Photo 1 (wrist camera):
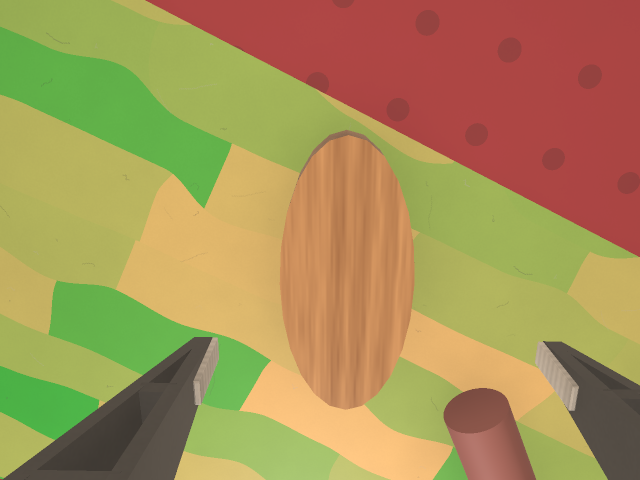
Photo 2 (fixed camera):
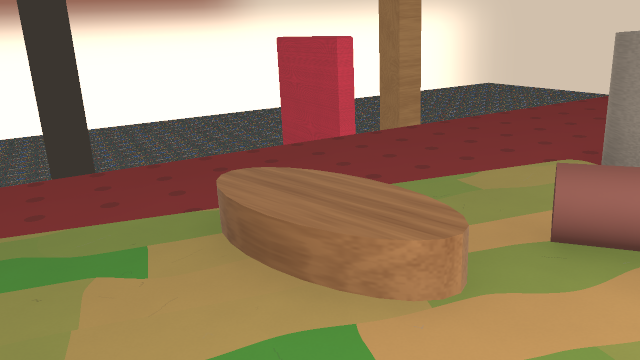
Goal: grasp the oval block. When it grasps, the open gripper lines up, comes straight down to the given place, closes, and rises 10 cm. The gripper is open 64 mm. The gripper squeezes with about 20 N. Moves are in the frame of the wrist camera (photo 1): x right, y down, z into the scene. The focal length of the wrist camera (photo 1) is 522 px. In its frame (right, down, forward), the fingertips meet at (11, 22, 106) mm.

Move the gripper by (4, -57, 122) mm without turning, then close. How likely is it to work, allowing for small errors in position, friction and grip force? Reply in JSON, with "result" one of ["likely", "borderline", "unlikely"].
{"result": "borderline"}
